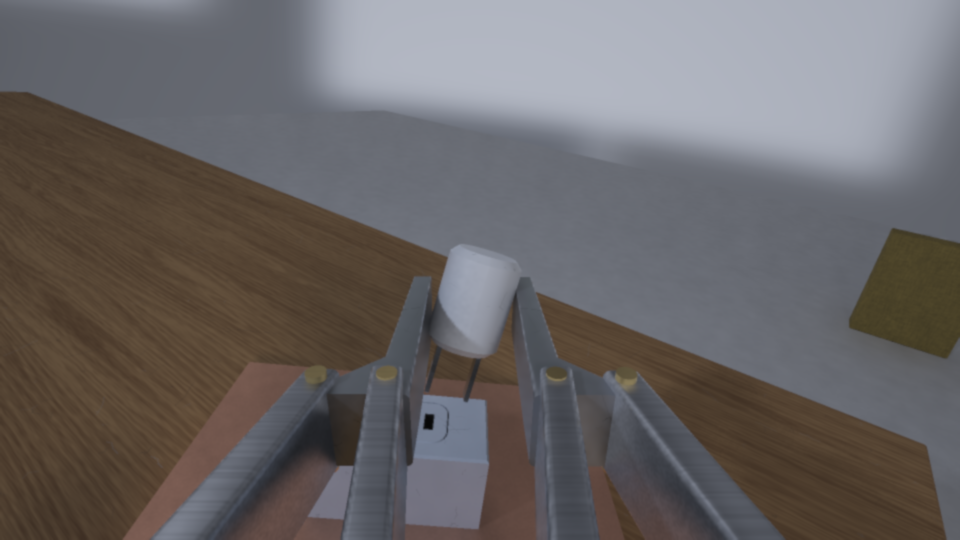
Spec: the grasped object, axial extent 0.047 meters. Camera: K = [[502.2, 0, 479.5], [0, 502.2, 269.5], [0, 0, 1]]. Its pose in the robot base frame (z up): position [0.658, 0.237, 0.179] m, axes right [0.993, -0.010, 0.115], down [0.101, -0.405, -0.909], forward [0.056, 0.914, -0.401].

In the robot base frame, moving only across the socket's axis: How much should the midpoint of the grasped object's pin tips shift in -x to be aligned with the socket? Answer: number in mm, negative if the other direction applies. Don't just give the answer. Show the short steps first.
Move right ≈ -10.8 mm, along [1.00, 0.02, 0.00]
Move away from the camera ≈ 14.1 mm, along [-0.02, 1.00, 0.00]
x: -10.8 × 1.0 + 14.1 × -0.02 = -11.1 mm
So: 11.1
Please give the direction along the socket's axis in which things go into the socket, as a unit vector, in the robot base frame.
[0.00, 0.00, -1.00]
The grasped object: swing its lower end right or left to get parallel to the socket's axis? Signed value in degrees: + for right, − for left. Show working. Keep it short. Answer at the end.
Lower end at (445, 393)
30 mm back along its center line: (472, 305)
If it were straight, that would be at (454, 311)
The difference has a component of 18.3 px right
At about 3.28 px/mm, that's 18.3 / 3.28 = 5.6 mm
Its rear end leans asin(5.6 / 30) = 11° that way, so its lower end points left
So: 11
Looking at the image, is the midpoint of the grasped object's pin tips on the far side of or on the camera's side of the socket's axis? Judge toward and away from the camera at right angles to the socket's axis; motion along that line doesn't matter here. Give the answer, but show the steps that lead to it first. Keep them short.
Lower end at (445, 393), socket at (411, 420)
Gap along the axis ≈ 23.8 mm
Pushed straight in, it lands at (439, 450)
Its miss has a component of 28.6 px towards the camera
Scale that way ≈ 2.02 px/mm
Offset = 28.6 / 2.02 = 14.2 mm
So: Camera's side
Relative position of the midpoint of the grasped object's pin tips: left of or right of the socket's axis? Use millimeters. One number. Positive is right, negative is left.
10.8
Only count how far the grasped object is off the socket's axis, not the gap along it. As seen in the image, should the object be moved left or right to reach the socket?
Left
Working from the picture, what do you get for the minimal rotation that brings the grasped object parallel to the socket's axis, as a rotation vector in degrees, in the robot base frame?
[15, -10, 0]
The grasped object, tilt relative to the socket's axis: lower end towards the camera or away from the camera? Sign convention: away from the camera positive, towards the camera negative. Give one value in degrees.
-15
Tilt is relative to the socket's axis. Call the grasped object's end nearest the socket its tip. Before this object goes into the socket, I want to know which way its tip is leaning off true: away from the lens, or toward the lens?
Toward the lens
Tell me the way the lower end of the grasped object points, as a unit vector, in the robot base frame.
[-0.18, -0.26, -0.95]
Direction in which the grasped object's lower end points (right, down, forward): [-0.28, 0.95, 0.13]
